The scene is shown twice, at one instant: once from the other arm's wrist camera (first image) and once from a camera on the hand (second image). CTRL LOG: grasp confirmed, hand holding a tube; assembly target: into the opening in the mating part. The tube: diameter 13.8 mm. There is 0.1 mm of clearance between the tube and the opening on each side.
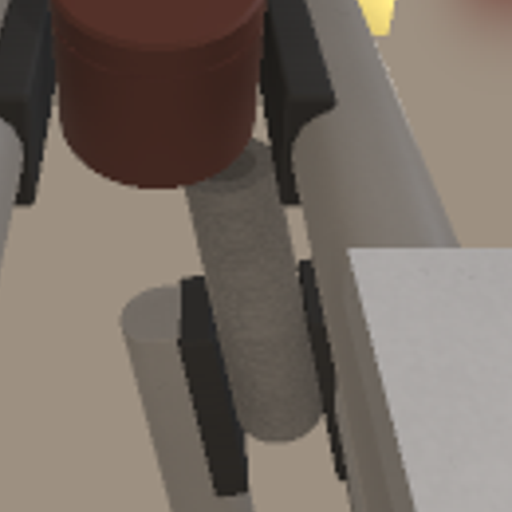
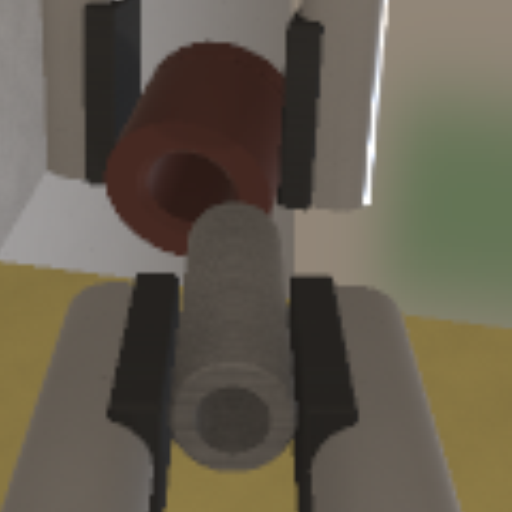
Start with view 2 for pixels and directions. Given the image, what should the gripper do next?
Tilt the tube's tail end 6 degrees left and 20 degrees farther from the camera, pivoting on its tip. Shift the tube 9.5 mm left and 3.4 mm farther from the camera. Then slide it straight in.
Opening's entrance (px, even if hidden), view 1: (157, 108)
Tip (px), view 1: (227, 164)
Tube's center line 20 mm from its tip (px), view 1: (251, 276)
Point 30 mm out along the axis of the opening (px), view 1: (157, 240)
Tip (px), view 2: (234, 245)
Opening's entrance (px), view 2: (187, 193)
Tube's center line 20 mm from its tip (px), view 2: (233, 309)
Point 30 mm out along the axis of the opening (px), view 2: (132, 328)
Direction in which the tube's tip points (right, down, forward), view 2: [0.02, -0.34, 0.94]
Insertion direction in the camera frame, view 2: [0.23, -0.59, 0.77]
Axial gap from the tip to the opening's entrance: 11.3 mm
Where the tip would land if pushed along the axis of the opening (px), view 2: (250, 199)
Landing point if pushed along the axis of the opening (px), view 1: (230, 110)

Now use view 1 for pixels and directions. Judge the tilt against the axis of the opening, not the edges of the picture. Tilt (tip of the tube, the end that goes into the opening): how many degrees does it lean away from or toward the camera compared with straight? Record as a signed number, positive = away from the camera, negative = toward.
17°

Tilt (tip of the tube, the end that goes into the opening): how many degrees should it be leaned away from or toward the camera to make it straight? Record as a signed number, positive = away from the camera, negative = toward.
-17°
